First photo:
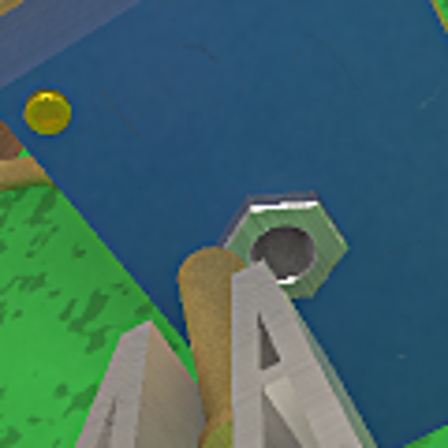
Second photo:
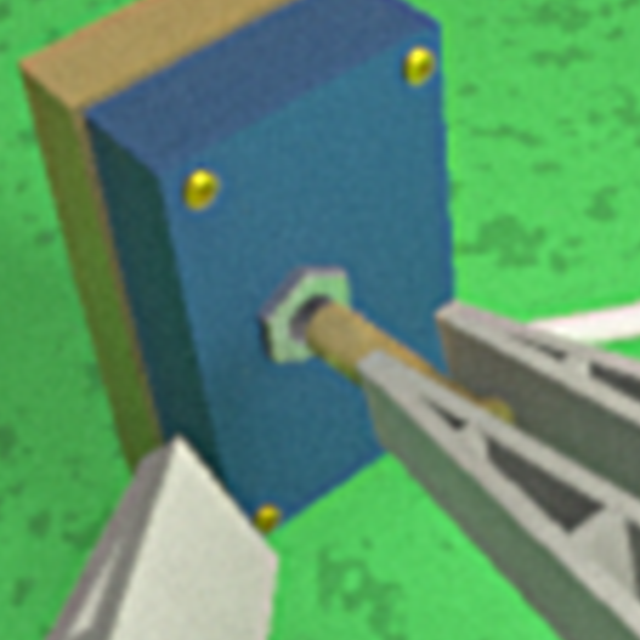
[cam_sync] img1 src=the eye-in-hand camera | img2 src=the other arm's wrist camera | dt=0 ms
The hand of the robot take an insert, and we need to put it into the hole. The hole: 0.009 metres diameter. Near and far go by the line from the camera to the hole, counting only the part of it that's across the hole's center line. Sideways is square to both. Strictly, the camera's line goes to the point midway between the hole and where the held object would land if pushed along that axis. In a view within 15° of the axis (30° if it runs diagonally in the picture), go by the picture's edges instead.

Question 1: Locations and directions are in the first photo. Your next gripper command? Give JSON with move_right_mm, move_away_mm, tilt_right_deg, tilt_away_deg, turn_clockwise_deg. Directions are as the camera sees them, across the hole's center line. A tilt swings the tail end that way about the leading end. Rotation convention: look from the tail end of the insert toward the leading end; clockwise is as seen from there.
{"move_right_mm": 9.6, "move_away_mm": 9.8, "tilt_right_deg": -1, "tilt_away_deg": 4, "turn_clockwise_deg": 0}
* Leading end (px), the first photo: (212, 276)
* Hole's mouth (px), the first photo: (283, 255)
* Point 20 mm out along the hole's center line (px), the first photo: (310, 347)
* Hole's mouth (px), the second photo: (311, 319)
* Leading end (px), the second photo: (327, 328)
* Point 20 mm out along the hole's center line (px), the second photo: (391, 385)
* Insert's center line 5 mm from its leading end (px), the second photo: (349, 344)
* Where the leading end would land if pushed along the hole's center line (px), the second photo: (271, 282)
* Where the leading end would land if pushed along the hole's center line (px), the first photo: (198, 214)
